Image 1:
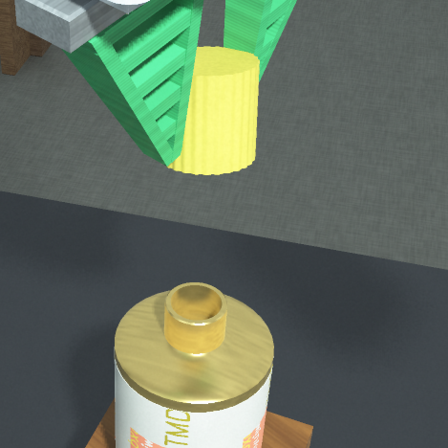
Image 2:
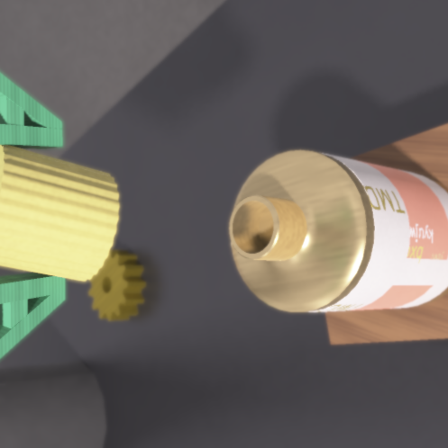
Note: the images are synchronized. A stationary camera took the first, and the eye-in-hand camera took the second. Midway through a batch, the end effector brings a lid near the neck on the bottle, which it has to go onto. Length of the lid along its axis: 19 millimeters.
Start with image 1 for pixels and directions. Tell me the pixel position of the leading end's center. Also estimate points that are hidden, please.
(206, 155)
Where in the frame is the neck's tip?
(196, 302)
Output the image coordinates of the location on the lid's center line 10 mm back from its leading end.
(207, 106)
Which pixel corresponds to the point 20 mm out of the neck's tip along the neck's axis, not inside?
(200, 233)
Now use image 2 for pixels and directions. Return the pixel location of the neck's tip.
(252, 227)
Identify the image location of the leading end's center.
(92, 226)
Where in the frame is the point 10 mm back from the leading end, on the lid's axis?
(38, 213)
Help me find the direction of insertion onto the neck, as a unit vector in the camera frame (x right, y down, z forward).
[0.83, 0.08, 0.56]
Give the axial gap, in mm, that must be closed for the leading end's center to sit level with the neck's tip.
41.7 mm
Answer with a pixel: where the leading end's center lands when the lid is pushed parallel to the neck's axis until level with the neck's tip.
(257, 237)
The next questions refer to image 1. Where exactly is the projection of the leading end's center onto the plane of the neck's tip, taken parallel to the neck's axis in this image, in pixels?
(196, 310)
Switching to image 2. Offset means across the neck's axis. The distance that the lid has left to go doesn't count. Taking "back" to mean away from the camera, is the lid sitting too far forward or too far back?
too far forward
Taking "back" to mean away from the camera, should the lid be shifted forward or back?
back
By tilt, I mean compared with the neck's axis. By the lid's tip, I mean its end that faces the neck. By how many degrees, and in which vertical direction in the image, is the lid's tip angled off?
8° down
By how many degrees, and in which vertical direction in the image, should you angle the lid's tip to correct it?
8° up
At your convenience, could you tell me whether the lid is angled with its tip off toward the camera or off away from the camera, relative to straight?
Toward
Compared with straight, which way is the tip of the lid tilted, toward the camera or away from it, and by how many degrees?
Toward the camera, 8°
